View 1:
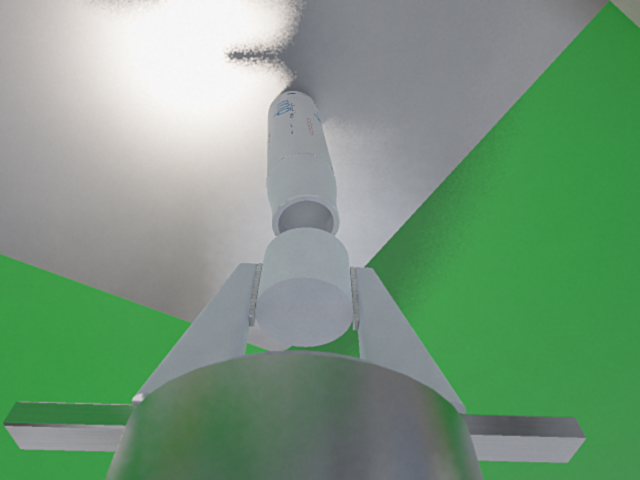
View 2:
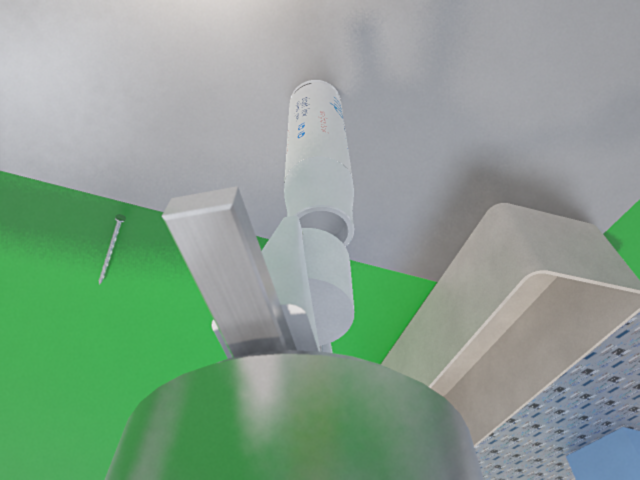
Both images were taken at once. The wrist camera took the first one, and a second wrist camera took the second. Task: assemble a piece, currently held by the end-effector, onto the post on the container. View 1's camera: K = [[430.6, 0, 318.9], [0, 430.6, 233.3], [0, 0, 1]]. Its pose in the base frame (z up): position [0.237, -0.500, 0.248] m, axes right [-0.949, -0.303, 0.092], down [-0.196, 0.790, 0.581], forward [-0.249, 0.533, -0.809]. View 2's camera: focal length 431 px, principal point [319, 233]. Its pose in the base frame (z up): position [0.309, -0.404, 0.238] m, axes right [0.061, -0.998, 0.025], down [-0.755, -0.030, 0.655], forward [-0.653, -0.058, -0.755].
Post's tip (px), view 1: [306, 224]
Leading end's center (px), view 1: [306, 261]
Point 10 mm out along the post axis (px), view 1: [308, 240]
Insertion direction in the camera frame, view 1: [-0.09, -0.58, 0.81]
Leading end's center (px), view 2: [307, 262]
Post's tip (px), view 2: [320, 232]
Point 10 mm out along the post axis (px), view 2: [321, 250]
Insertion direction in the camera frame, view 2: [-0.02, -0.66, 0.76]
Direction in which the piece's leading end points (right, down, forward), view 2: [0.00, -0.59, 0.81]
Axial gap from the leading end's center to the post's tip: 15.7 mm
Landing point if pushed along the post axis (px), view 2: [306, 233]
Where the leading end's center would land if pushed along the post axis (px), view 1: [303, 235]
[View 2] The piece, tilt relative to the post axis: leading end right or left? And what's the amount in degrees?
Right, 1°
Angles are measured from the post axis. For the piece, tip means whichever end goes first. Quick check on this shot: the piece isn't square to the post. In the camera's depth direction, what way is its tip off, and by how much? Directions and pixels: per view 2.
Away from the camera, 5°
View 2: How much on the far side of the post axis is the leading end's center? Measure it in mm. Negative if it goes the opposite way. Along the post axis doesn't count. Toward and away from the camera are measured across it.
0.2
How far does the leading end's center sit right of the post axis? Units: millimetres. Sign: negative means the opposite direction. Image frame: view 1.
-1.5
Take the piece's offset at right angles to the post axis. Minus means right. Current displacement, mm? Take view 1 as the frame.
1.5 mm
